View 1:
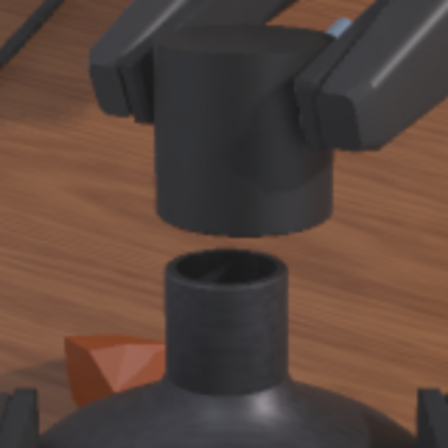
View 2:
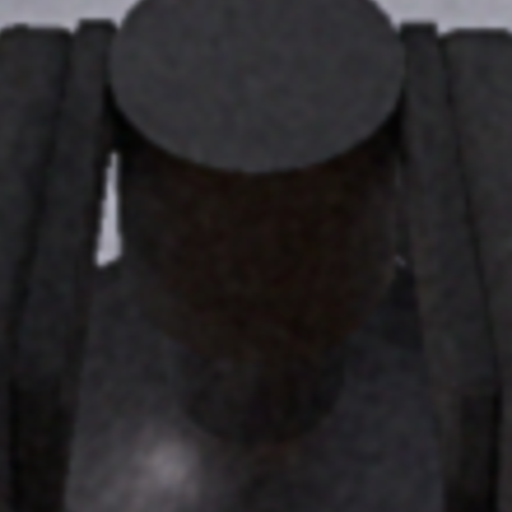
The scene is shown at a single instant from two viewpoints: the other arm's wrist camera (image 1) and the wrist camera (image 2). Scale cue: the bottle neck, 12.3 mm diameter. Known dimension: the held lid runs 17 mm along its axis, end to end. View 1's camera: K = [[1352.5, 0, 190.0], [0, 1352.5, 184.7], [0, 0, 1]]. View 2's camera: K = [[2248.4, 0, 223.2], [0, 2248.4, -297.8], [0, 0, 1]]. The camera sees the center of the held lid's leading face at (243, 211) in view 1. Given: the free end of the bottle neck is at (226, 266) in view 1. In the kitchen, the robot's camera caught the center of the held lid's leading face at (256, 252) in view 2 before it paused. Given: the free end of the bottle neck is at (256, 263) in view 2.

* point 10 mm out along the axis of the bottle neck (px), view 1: (225, 168)
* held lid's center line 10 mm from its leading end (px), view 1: (244, 113)
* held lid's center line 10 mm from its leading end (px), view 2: (256, 144)
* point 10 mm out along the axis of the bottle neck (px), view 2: (257, 159)
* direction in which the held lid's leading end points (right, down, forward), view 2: [0.01, 0.81, 0.59]
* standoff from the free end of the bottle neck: 4.8 mm
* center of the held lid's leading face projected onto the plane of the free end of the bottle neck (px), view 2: (256, 302)
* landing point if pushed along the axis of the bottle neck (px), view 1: (243, 258)
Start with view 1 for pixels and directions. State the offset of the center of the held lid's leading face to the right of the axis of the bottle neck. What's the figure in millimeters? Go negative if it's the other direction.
1.8
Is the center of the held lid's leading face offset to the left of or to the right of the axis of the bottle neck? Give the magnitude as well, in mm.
1.8 mm right
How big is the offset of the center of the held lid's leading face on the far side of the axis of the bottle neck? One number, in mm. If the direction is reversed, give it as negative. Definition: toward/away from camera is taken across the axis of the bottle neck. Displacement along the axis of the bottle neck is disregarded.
2.6
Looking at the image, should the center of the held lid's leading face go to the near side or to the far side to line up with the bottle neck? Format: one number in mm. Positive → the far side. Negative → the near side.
-2.6
